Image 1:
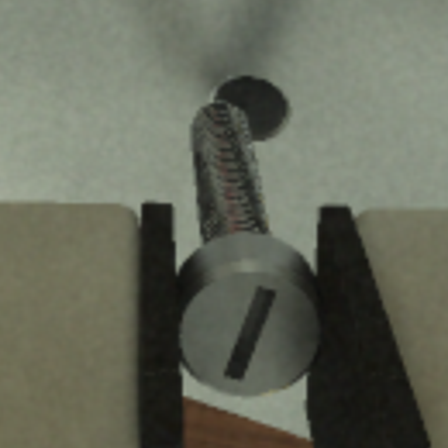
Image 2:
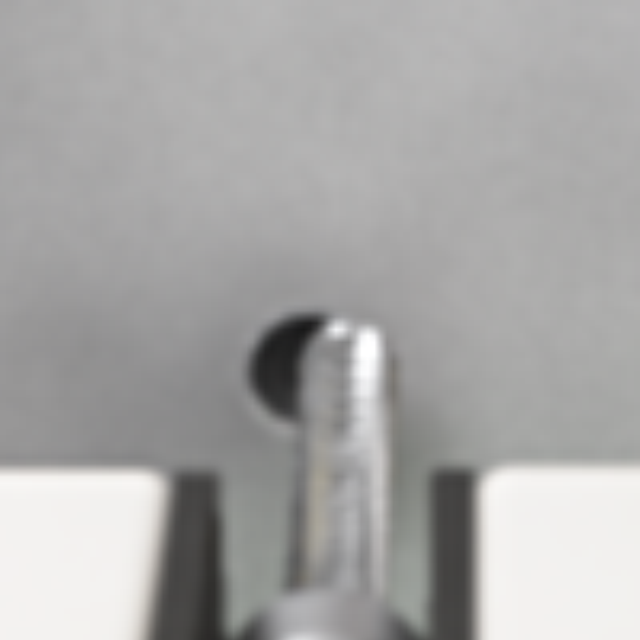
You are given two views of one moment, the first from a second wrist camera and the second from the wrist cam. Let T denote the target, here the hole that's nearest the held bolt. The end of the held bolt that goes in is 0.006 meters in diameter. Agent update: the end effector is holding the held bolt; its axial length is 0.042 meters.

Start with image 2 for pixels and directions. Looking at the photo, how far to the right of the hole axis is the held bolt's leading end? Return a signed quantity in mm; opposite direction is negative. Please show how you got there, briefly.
Tip at (351, 361), hole at (305, 371)
Gap along the axis ≈ 2.5 mm
Pushed straight in, it lands at (345, 354)
Its miss has a component of 40.1 px to the right
Scale that way ≈ 15.24 px/mm
Offset = 40.1 / 15.24 = 2.6 mm
Final answer: 2.6
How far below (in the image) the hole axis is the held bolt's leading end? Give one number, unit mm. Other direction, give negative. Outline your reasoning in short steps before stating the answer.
Tip at (351, 361), hole at (305, 371)
Gap along the axis ≈ 2.5 mm
Pushed straight in, it lands at (345, 354)
Its miss has a component of 15.2 px toward the top of the picture
Scale that way ≈ 15.11 px/mm
Offset = 15.2 / 15.11 = 1.0 mm
Final answer: -1.0
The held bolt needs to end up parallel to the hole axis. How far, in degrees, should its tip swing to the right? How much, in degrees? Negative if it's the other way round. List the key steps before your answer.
Tip at (351, 361)
30 mm back along its center line: (333, 613)
If it were straight, that would be at (432, 463)
The difference has a component of 94.6 px to the left
At about 17.79 px/mm, that's 94.6 / 17.79 = 5.3 mm
Its back end leans asin(5.3 / 30) = 10° that way, so its tip points to the right
Final answer: -10
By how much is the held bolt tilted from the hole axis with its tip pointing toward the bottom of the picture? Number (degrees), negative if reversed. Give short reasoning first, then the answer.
Tip at (351, 361)
30 mm back along its center line: (333, 613)
If it were straight, that would be at (432, 463)
The difference has a component of 152.9 px toward the bottom of the picture
At about 17.46 px/mm, that's 152.9 / 17.46 = 8.8 mm
Its back end leans asin(8.8 / 30) = 17° that way, so its tip points toward the top of the picture
Final answer: -17
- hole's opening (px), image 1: (249, 109)
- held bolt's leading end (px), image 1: (219, 127)
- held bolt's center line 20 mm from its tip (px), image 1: (231, 209)
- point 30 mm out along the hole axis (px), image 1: (202, 317)
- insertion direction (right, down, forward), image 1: [0.19, -0.59, 0.79]
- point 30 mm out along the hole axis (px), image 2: (378, 473)
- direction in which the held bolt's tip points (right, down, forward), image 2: [0.00, -0.51, 0.86]
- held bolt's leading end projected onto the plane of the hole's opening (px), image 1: (223, 113)
